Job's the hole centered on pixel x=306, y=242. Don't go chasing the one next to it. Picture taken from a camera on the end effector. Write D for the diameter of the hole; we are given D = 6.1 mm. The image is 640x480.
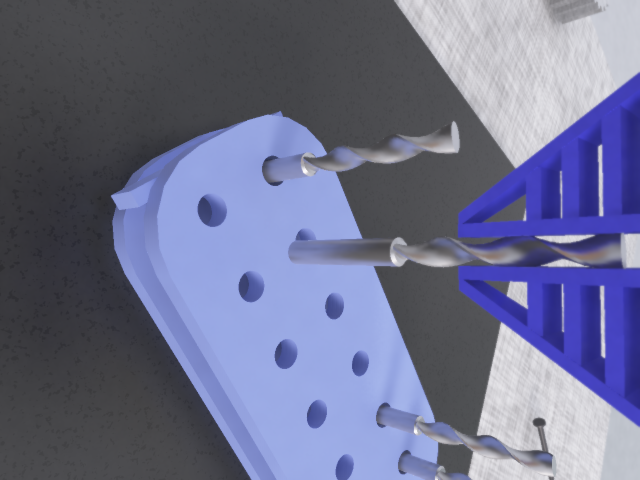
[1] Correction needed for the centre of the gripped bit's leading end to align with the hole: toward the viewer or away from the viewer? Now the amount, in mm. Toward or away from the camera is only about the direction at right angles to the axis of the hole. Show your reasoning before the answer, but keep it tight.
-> Leading end at x=295, y=252, hole at x=306, y=242
Gap along the axis ≈ 7.5 mm
Pushed straight in, it lands at x=270, y=252
Its miss has a component of 35.5 px toward the viewer
Scale that way ≈ 3.71 px/mm
Offset = 35.5 / 3.71 = 9.6 mm
=> away, 9.6 mm
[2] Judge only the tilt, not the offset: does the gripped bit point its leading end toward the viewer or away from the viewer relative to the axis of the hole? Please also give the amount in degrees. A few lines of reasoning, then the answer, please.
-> If it were straight, the gripped bit would be seen about 41° from end-on
It's seen about 41° from end-on
Its tail end leans 41 - 41 = 0°
=> 0°
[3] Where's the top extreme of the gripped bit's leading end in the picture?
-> x=295, y=243
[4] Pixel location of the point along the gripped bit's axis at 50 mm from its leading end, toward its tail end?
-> x=581, y=250
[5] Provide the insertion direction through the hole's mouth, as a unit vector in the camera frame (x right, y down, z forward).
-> [-0.70, 0.01, 0.72]
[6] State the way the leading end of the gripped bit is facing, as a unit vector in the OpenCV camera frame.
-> [-0.70, 0.02, 0.72]
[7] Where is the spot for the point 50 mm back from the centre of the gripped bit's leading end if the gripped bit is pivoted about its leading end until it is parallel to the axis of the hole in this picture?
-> x=581, y=252
